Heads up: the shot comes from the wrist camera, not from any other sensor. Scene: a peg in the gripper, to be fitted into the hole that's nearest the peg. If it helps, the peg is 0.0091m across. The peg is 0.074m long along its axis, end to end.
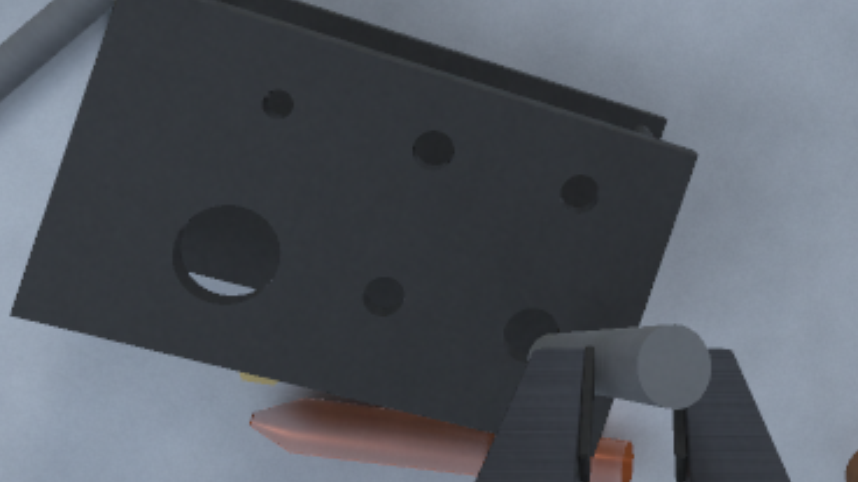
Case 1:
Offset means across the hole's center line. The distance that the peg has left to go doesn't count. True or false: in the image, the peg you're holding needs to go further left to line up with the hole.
True

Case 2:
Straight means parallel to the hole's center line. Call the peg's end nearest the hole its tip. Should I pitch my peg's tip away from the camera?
No.

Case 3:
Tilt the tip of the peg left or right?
Right

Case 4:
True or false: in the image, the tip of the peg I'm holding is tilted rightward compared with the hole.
False
